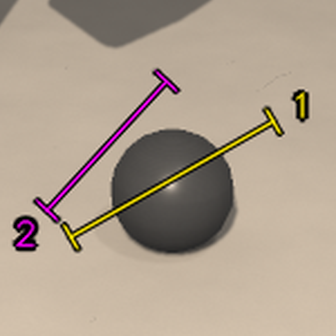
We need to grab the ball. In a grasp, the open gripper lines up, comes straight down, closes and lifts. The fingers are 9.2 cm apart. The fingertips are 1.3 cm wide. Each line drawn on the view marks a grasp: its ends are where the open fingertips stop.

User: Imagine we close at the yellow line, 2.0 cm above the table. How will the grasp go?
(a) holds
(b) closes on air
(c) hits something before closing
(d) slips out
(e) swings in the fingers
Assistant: a
